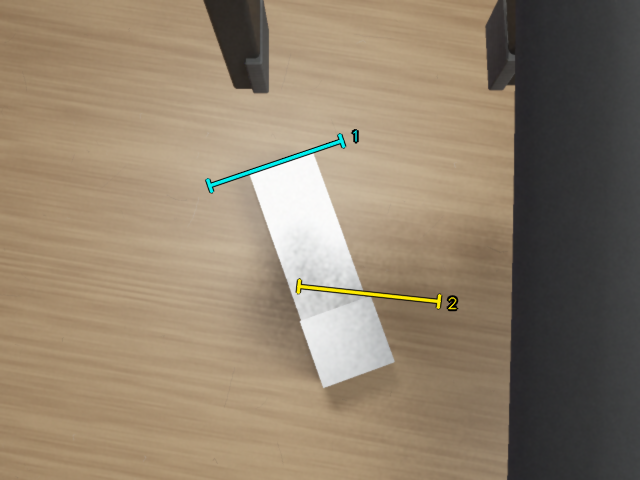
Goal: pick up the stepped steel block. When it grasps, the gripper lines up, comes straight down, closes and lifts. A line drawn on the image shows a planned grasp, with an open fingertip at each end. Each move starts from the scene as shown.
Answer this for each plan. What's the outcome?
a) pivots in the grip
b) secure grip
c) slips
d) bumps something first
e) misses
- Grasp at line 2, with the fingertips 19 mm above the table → c
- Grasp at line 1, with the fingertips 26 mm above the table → e
